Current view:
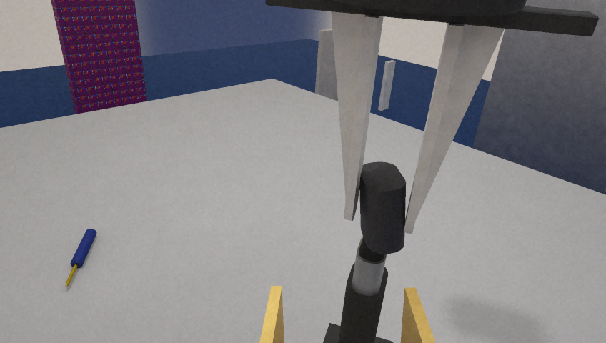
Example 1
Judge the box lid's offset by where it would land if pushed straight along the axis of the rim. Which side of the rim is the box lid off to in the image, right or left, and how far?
Right, 2.9 mm
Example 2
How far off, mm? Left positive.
-2.9 mm
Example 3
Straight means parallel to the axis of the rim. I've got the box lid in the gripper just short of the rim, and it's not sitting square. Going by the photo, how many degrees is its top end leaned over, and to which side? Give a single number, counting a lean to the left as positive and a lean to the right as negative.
9°
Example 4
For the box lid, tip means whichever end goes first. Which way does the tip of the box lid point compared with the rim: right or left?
Right
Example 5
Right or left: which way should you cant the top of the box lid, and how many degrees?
Right, 9 degrees
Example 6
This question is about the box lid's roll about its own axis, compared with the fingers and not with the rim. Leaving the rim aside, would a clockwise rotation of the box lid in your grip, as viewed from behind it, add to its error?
No
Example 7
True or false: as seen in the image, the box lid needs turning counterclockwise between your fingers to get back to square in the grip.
False
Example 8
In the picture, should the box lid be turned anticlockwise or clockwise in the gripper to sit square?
clockwise
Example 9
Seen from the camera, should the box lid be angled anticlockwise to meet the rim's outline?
No
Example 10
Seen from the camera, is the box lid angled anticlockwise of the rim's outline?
Yes
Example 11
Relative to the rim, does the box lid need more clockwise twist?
Yes.
